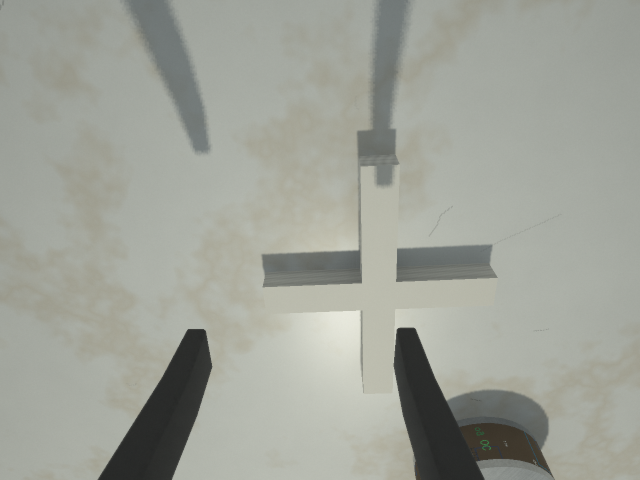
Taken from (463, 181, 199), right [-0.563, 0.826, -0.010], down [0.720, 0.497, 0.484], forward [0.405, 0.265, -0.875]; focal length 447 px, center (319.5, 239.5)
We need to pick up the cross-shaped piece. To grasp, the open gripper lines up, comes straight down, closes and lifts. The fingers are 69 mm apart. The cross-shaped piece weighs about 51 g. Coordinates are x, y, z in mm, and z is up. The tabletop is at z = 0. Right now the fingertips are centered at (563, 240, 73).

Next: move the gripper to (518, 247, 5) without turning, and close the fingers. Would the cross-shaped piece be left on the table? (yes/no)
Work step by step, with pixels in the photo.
Open fingertips: (300, 194) and (447, 192)
Their height above the table: 5 mm
Way in: clear.
The fingers overlap it by 9 mm from their tips.
Width at the pads: 17 mm
Once gripped, the pads press on it head-on.
Weight: about 51 g
Center of mass: (377, 288), 53 mm horizontally from the middle of where it's gripped
The pads can hold that.
Answer: no

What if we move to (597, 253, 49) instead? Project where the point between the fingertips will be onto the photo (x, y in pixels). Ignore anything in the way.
(288, 370)

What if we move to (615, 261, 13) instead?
(287, 346)

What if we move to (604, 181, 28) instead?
(150, 278)

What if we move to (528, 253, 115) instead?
(407, 394)
